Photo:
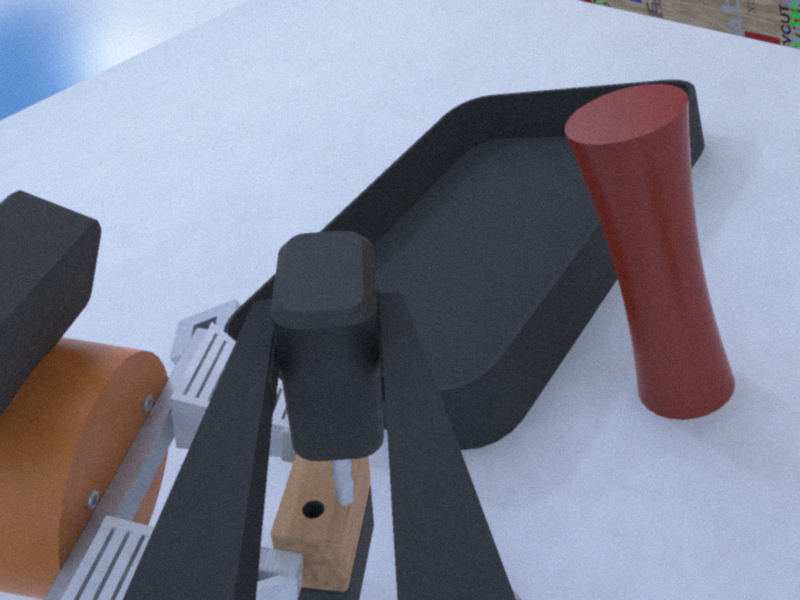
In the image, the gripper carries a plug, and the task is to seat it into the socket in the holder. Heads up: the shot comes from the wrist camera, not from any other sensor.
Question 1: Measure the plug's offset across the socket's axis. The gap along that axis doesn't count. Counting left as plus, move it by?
6.2 mm

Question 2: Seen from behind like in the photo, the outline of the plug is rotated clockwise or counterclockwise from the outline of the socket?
counterclockwise

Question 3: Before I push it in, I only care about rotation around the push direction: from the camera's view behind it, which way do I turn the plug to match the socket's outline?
Clockwise

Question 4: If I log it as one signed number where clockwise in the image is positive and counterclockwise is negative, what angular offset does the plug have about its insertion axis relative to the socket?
-11°

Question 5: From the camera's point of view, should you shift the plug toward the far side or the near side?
The far side

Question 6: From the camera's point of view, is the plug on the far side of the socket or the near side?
The near side

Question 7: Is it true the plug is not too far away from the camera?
Yes
